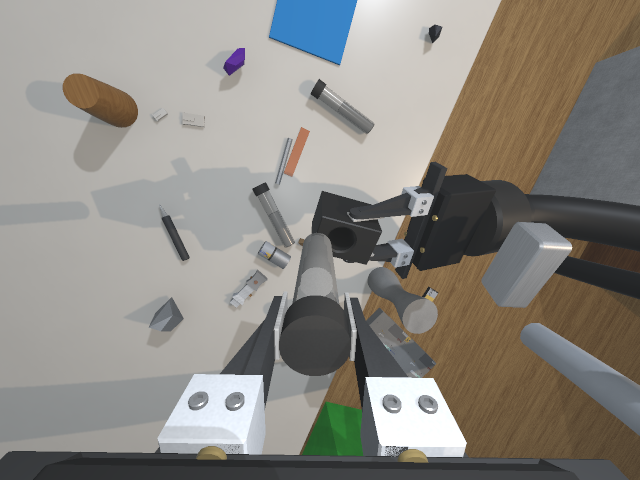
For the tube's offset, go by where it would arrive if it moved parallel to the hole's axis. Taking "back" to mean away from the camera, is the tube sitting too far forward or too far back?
too far forward

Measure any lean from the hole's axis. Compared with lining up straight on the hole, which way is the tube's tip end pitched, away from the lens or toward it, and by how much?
Away from the lens, 14.6°

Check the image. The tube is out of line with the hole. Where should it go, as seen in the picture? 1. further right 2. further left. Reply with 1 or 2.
1

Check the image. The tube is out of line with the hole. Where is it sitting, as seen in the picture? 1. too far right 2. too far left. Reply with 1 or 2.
2

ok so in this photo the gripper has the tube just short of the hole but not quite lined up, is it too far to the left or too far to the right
too far to the left
